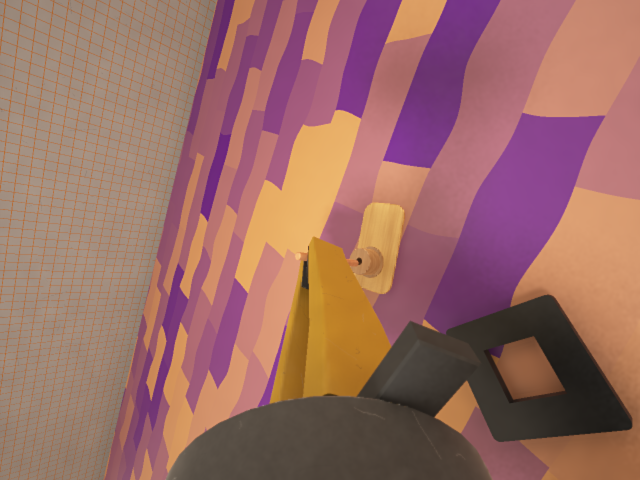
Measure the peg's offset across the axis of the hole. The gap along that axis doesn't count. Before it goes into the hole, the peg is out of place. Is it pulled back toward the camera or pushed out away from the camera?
Pushed out
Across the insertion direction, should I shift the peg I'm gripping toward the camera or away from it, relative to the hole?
I should shift it toward the camera.
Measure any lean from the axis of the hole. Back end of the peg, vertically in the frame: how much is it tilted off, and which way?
2°, up
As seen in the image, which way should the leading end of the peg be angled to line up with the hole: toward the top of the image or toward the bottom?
top
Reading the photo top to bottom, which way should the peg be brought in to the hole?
Toward the top
